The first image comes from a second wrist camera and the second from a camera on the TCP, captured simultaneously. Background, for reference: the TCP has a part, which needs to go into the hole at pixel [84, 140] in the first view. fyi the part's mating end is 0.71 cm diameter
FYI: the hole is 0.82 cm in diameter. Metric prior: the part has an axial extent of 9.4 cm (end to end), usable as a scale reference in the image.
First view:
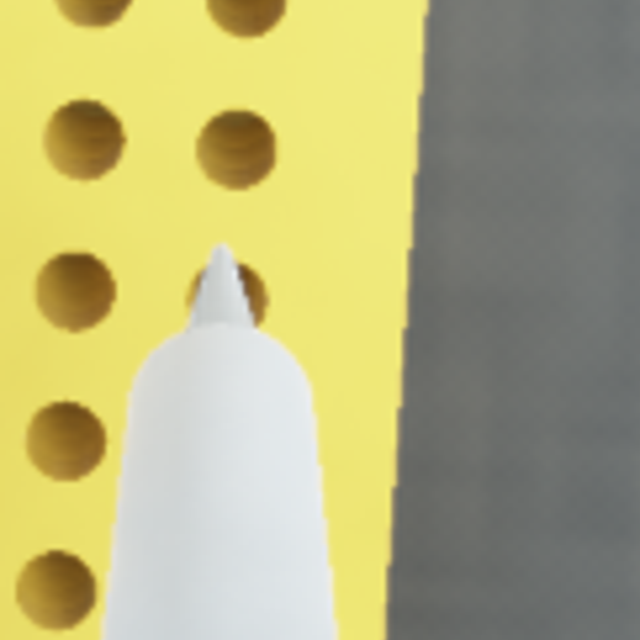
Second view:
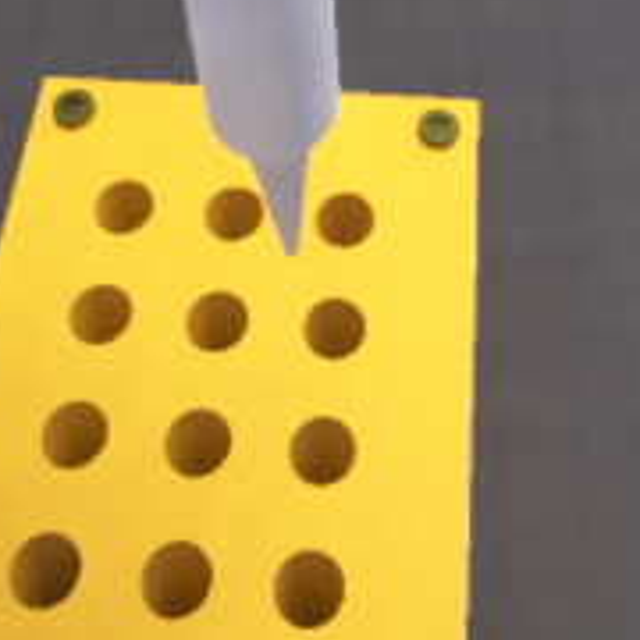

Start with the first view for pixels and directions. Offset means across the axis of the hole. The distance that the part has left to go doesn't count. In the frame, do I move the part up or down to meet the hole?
down
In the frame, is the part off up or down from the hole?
up
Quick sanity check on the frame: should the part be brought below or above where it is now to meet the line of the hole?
Below
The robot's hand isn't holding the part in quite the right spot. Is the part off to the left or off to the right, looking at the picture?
It's off to the right.
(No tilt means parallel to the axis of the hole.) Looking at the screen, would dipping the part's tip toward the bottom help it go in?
Yes
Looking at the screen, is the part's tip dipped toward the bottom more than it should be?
No
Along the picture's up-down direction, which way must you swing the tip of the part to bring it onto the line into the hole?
Downward
